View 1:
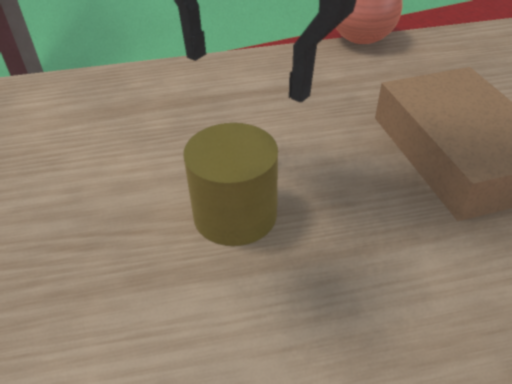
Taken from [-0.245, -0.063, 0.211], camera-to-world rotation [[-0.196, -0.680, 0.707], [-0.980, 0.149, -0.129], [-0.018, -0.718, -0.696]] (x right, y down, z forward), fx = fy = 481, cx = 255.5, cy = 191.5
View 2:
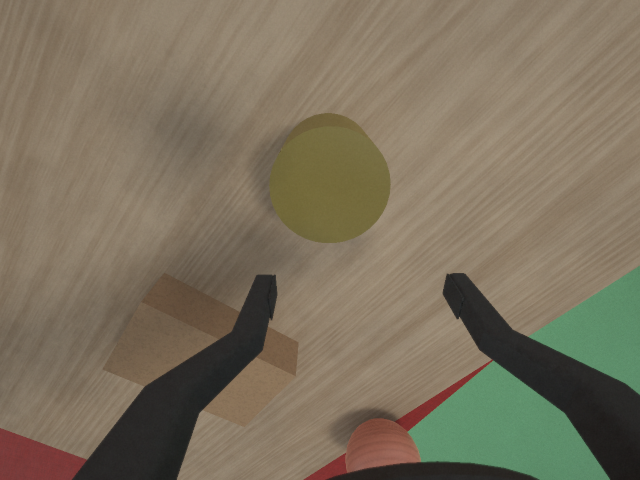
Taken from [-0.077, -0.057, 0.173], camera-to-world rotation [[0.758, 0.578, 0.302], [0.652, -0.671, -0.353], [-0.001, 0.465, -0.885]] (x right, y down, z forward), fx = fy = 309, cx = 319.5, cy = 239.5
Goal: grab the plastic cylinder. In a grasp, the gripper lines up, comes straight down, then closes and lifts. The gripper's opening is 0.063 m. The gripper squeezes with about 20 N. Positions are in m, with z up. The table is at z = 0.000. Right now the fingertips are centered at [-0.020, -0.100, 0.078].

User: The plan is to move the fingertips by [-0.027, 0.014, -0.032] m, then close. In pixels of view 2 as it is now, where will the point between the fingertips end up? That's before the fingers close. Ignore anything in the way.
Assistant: [329, 185]

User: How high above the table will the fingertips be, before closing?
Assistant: 0.046 m

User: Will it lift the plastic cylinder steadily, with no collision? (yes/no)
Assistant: yes

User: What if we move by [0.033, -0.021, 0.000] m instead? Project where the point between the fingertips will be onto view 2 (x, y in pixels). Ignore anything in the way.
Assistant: [381, 355]

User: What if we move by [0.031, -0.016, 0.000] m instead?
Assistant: [385, 346]

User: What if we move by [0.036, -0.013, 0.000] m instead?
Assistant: [398, 348]

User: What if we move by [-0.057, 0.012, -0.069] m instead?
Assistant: [280, 127]
